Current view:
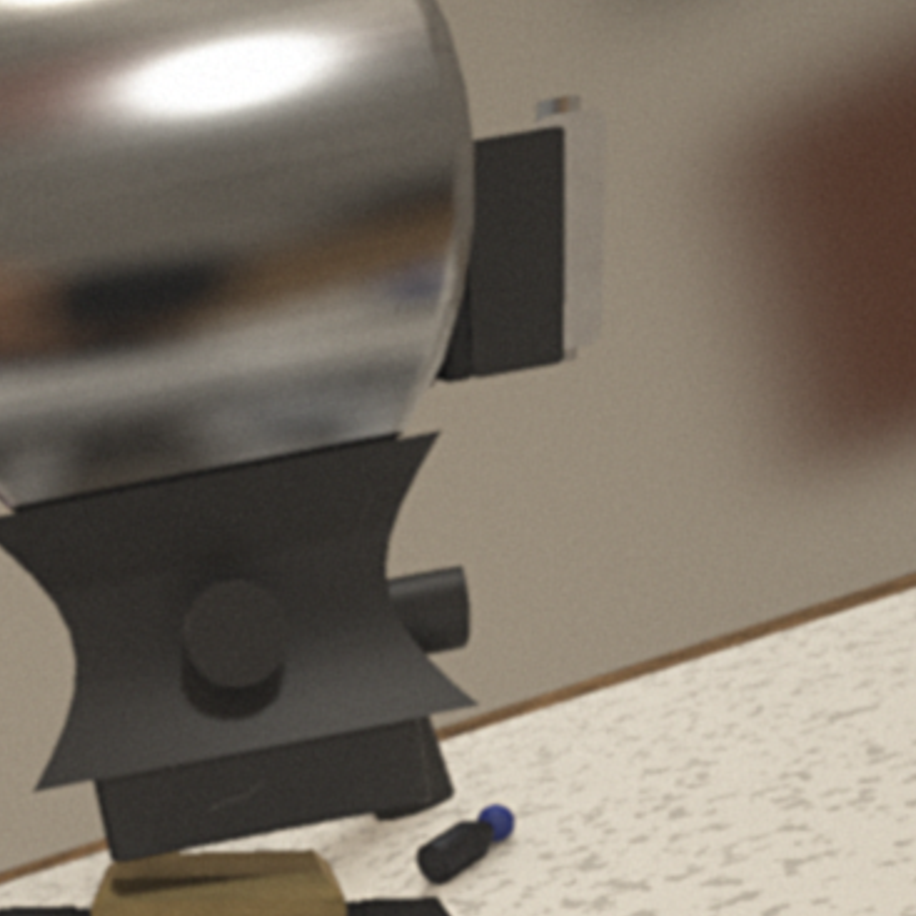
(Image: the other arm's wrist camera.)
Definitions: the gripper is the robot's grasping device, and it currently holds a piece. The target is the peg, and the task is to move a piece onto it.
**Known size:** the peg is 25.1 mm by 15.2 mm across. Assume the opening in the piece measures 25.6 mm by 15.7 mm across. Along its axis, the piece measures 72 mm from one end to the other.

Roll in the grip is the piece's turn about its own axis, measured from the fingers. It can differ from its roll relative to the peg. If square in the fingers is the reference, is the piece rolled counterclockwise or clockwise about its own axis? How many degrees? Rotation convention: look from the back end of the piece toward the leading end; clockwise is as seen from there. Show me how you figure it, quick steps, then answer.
Across its leading end, its midline runs from (116, 841) to (410, 783)
Square in the fingers, that would run from (116, 843) to (408, 782)
So it's rolled about 3° clockwise
So: Clockwise, 3 degrees

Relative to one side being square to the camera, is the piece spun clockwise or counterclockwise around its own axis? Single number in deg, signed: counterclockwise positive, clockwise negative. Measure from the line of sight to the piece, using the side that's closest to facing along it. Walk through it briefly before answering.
Across its leading end, its midline runs from (116, 841) to (410, 783)
Square to the camera, that would run from (116, 839) to (411, 784)
So it's rolled about 2° counterclockwise
So: +2

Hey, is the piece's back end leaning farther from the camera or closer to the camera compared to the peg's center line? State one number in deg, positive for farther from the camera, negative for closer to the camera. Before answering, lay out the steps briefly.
If it were straight, the piece would be seen about 79° from end-on
It's seen about 78° from end-on
Its back end leans 79 - 78 = 1° closer to the camera, so its leading end points farther from the camera
So: -1

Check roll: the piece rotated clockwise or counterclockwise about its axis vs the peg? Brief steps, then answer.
Across its leading end, its midline runs from (116, 841) to (410, 783)
Matched to the peg, that would run from (116, 840) to (411, 784)
So it's rolled about 2° counterclockwise
So: Counterclockwise

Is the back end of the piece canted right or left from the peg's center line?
Left

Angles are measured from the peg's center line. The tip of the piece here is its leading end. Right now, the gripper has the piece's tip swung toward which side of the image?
Right
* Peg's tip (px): (217, 863)
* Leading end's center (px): (263, 812)
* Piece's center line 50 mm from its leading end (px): (166, 293)
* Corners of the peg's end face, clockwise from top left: (122, 853), (312, 849), (323, 873), (112, 878)
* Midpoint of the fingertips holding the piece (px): (169, 319)
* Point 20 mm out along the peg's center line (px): (213, 671)
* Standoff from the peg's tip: 5.6 mm
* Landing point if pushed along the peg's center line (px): (264, 864)
